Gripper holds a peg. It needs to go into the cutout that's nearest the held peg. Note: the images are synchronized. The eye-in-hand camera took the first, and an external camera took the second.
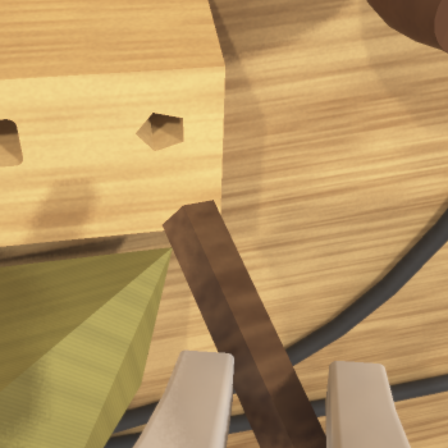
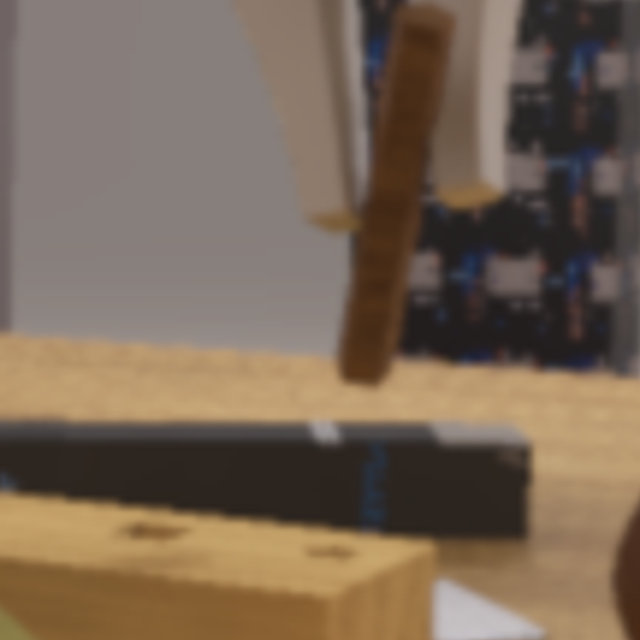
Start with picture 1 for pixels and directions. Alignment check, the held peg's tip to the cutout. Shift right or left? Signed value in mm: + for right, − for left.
-2.1
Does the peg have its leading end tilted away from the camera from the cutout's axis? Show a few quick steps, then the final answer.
If it were straight, the peg would be seen about 46° from end-on
It's seen about 67° from end-on
Its rear end leans 67 - 46 = 21° away from the camera, so its leading end points towards the camera
Answer: no
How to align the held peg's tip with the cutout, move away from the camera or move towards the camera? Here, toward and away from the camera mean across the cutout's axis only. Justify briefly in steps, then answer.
Picture 1: leading end at (189, 215), cutout at (161, 131)
Picture 2: leading end at (361, 373), cutout at (332, 552)
Let g be the gap along the axis, d the offset away from picture 1's camera, and s the offset to the right in picture 1
s ≈ 2.1 mm
In picture 1 it looks 12.1 mm out along the axis: 0.65 g + 0.76 d - 0.01 s = 12.1
In picture 2 it looks 23.9 mm out along the axis: 0.98 g - 0.2 d - 0.06 s = 23.9
Solving: g = 23.6 mm, d = -4.3 mm
Answer: away
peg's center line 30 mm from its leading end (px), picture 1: (281, 415)
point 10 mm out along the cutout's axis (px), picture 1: (168, 173)
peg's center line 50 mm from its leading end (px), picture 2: (420, 43)
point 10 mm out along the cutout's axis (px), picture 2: (334, 478)
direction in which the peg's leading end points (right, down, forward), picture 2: [-0.16, 0.89, 0.44]
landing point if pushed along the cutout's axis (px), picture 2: (356, 548)
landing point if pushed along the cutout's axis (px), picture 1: (171, 109)
